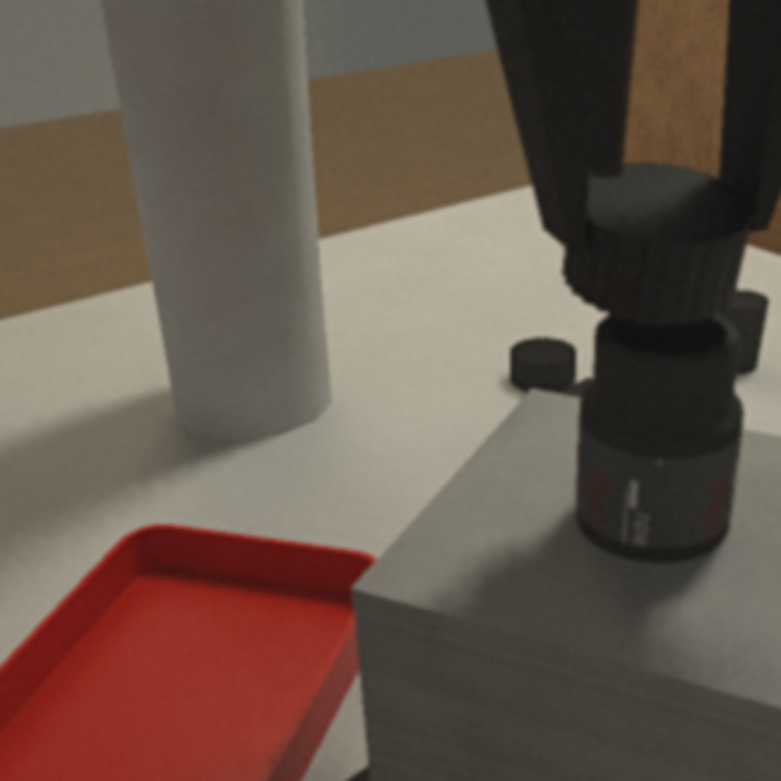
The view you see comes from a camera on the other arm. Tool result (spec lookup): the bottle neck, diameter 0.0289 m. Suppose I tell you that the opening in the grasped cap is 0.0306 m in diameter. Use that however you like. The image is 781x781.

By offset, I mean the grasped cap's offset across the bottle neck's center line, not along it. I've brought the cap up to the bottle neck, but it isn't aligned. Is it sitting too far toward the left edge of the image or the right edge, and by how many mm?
The left edge, 4.5 mm
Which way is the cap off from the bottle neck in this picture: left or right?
left
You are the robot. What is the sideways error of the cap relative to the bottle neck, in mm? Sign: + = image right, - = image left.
-4.5 mm
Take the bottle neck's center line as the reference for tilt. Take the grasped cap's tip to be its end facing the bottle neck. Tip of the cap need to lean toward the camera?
Yes
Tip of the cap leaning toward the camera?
No
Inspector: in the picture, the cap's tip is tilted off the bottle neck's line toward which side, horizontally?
Left
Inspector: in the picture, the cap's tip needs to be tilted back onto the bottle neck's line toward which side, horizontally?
Right
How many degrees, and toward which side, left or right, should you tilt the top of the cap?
5 degrees, left
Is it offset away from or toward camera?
Away
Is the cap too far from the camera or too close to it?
Too far from the camera, by 4.7 mm.
